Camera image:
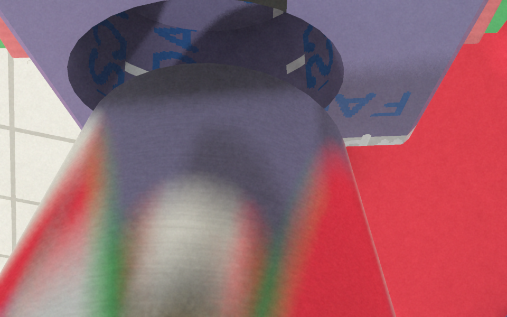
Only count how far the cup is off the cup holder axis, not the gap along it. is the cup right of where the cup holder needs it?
yes
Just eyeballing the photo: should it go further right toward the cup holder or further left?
It should go further left.
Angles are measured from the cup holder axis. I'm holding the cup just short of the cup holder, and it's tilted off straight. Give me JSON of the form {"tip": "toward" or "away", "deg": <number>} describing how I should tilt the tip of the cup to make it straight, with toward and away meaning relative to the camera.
{"tip": "toward", "deg": 20}
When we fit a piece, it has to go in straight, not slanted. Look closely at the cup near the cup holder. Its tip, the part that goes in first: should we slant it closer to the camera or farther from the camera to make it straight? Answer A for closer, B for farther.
A
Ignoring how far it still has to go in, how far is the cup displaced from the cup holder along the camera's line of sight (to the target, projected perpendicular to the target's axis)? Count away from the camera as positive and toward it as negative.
+2.7 mm
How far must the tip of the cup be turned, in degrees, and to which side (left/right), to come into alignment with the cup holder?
5 degrees, left
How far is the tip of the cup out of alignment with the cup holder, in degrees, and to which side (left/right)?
5 degrees, right
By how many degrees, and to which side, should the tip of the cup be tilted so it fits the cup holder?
5° to the left
